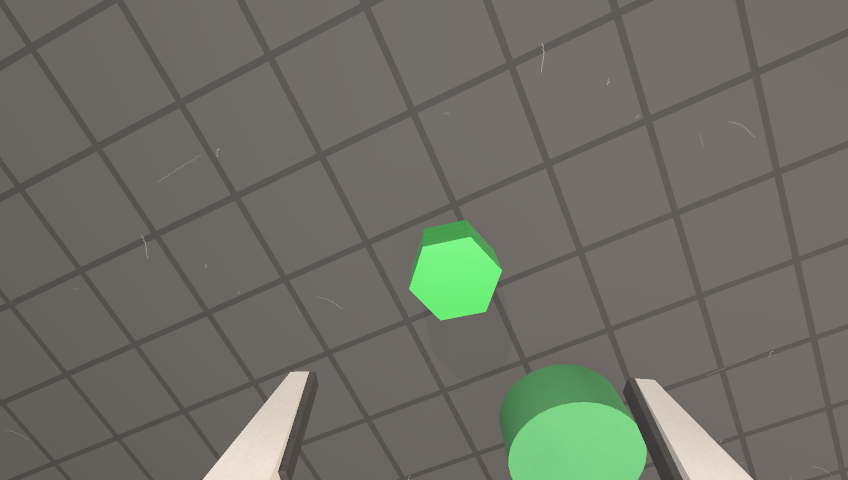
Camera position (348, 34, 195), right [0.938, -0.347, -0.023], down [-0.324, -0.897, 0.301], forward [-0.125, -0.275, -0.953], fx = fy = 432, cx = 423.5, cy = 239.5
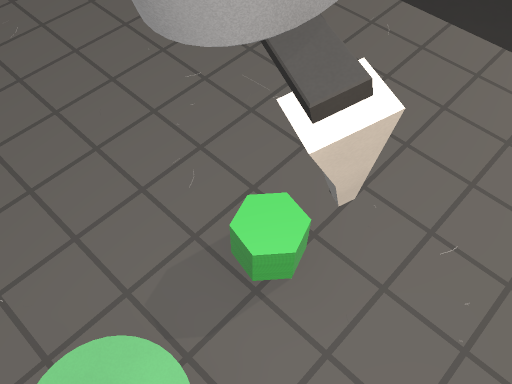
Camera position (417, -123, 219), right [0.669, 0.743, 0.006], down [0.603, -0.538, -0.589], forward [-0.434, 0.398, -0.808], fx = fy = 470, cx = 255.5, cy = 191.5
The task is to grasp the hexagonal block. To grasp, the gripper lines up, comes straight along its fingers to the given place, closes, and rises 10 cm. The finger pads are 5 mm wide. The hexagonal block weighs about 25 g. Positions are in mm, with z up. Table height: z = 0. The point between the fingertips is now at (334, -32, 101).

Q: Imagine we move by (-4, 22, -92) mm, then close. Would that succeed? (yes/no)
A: no

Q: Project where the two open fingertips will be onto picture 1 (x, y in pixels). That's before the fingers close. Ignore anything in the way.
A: (341, 214) and (516, 216)

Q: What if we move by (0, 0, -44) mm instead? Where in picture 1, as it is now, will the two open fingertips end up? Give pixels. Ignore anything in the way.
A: (350, 301) and (571, 305)
